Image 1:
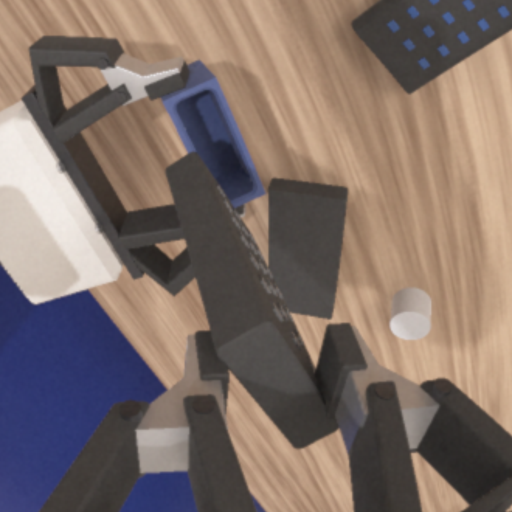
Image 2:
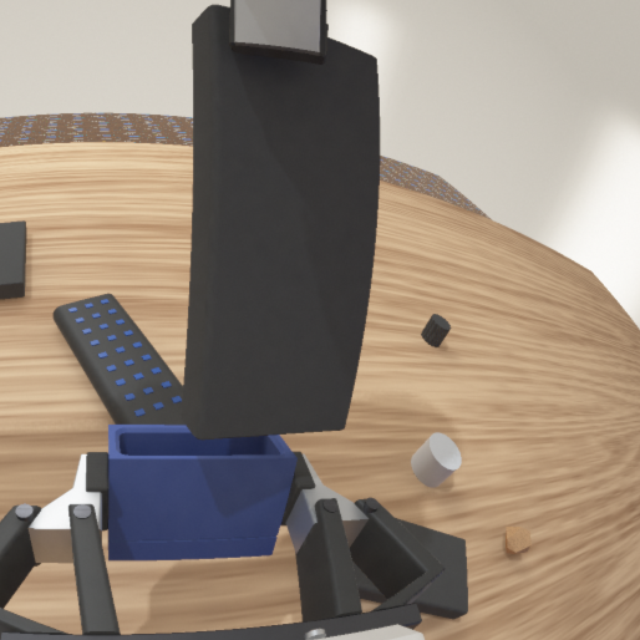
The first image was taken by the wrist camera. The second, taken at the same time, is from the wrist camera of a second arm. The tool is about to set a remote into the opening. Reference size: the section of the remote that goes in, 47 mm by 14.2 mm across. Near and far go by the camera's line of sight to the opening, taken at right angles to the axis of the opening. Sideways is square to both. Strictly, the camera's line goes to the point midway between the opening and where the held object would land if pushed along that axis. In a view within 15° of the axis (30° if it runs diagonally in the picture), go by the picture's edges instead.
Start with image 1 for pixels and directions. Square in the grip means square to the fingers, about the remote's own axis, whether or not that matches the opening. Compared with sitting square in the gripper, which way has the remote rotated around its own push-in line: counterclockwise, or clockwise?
It has rotated counterclockwise, by 32 degrees.
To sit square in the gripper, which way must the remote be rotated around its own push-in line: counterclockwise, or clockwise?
It must be rotated clockwise, by 32 degrees.
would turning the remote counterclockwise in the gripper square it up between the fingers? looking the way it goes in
no
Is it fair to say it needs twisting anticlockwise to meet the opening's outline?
No
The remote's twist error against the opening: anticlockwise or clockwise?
The twist error is anticlockwise.
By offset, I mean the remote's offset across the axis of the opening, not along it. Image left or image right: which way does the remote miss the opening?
Image left
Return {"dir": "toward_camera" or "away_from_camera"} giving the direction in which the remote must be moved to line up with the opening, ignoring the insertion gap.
{"dir": "toward_camera"}
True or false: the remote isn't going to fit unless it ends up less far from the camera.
True
